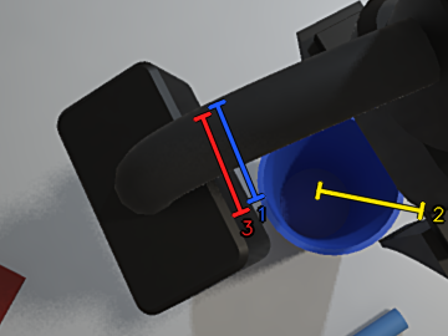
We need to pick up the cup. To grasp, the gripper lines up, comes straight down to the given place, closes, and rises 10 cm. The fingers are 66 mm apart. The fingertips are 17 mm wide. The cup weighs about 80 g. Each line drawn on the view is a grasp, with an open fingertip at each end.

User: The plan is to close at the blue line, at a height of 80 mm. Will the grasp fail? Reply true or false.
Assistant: true
